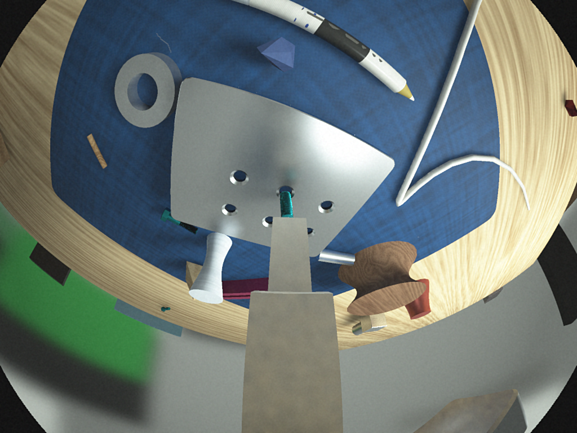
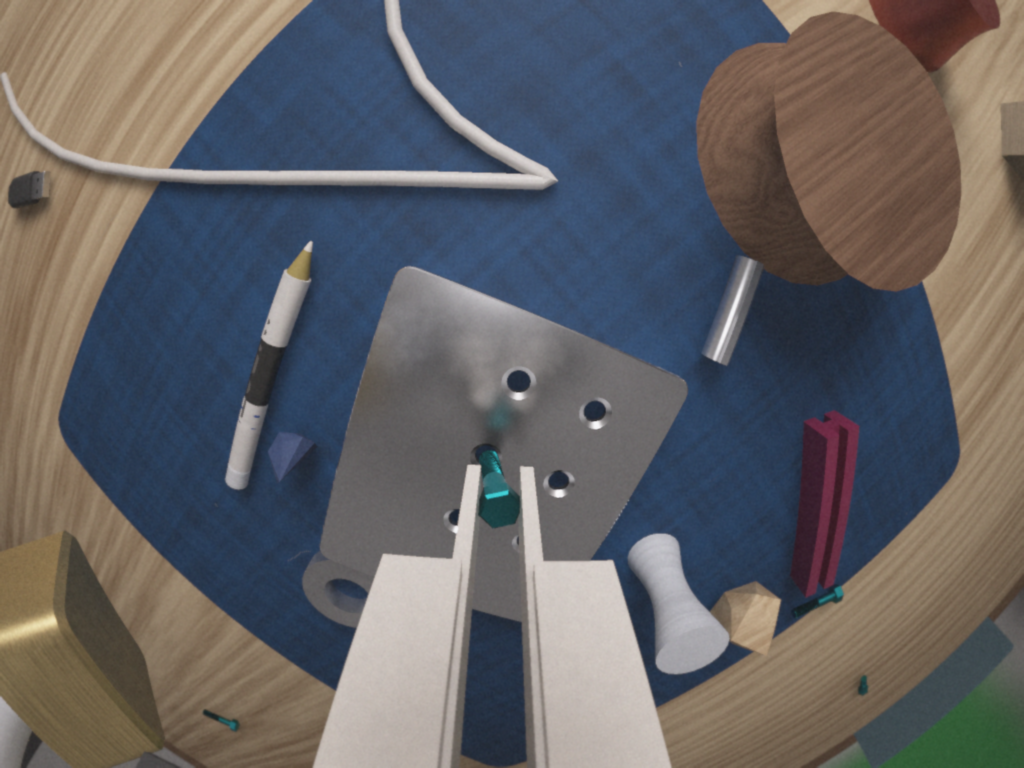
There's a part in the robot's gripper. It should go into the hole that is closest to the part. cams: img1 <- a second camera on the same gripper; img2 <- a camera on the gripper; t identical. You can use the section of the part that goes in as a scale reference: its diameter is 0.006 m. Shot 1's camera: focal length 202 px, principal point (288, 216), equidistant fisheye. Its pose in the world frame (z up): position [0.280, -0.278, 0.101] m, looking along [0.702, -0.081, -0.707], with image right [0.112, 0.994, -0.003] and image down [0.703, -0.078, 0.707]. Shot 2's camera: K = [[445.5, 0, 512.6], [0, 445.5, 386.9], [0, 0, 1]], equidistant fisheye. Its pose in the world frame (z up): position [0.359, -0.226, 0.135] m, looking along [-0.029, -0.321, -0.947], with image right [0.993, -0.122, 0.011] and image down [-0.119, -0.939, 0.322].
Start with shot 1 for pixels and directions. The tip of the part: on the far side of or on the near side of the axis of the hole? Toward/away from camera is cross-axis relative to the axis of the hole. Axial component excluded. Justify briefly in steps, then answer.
Shot 1: tip at (285, 195), hole at (285, 193)
Shot 2: tip at (489, 459), hole at (486, 457)
Let g be the gap along the axis, d the offset away from shot 1's camera, and s the offset to the right in shot 1
s ≈ -0.1 mm
In shot 1 it looks 1.1 mm out along the axis: 0.62 g + 0.78 d = 1.1
In shot 2 it looks 0.9 mm across the axis (right is positive): 1.0 d - 0.09 s = 0.9
Solving: g = 0.7 mm, d = 0.9 mm
So: Far side

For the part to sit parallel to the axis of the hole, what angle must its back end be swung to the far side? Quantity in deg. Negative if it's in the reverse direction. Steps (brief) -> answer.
If it were straight, the part would be seen about 39° from end-on
It's seen about 46° from end-on
Its back end leans 46 - 39 = 7° to the far side, so its tip points to the near side
So: -7

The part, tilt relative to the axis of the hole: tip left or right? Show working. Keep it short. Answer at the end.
Tip at (285, 195)
10 mm back along its center line: (286, 209)
If it were straight, that would be at (284, 208)
The difference has a component of 1.6 px right
At about 2.06 px/mm, that's 1.6 / 2.06 = 0.8 mm
Its back end leans asin(0.8 / 10) = 5° that way, so its tip points left
So: Left
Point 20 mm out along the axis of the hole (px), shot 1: (284, 220)
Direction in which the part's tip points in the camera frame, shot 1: [-0.07, -0.79, 0.61]
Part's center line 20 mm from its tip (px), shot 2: (495, 490)
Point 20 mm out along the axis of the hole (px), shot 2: (482, 494)
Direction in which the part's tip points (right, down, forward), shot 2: [-0.14, -0.25, 0.96]
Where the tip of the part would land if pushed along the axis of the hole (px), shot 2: (489, 458)
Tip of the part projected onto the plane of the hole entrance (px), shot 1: (285, 194)

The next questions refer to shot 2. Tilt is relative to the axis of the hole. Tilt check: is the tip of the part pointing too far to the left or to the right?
left

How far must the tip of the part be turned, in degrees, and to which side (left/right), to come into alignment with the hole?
7 degrees, right

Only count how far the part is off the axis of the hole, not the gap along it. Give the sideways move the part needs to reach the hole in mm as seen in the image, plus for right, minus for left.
-0.9 mm
